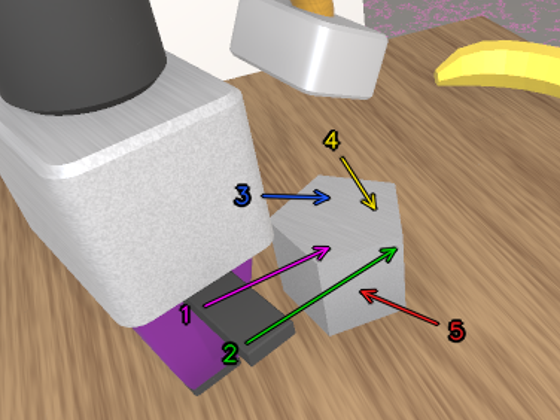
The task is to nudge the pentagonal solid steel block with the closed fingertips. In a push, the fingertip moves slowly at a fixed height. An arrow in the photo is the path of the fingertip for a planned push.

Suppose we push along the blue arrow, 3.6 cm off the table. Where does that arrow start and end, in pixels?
From (263, 195) to (327, 197)

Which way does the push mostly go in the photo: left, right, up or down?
right

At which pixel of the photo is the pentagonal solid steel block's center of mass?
(345, 251)

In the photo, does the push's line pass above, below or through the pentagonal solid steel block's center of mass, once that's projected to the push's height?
Above it

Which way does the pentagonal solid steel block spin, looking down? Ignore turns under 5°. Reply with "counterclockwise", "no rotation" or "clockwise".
clockwise
